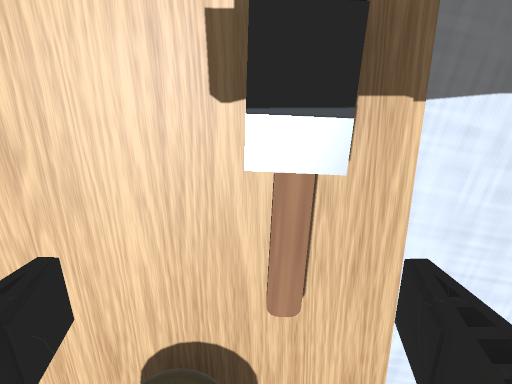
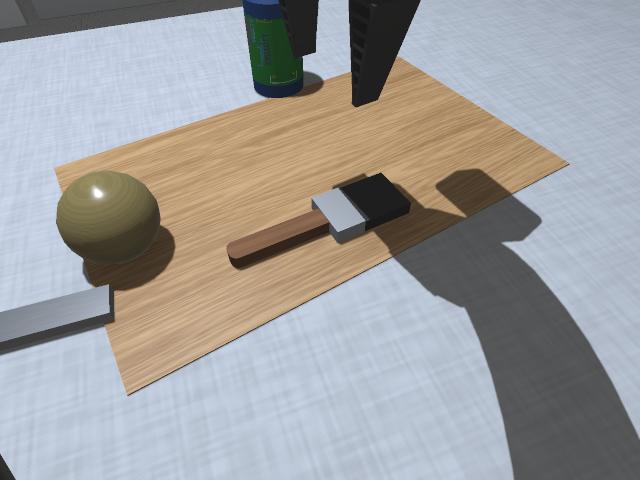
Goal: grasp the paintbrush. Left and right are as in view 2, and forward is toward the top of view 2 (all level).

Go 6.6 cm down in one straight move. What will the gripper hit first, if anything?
Nothing
